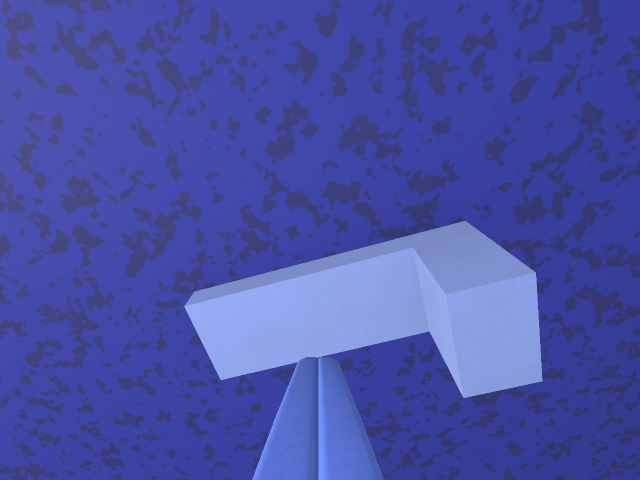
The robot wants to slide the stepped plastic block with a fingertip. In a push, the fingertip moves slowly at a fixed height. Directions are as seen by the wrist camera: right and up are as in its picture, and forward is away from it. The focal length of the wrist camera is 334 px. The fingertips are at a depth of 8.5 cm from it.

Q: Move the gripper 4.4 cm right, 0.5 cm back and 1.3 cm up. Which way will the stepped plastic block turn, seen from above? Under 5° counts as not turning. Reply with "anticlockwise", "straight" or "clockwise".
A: straight

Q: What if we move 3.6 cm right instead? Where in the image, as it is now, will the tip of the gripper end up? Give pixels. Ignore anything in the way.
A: (461, 366)

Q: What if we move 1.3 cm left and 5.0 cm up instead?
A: (266, 170)
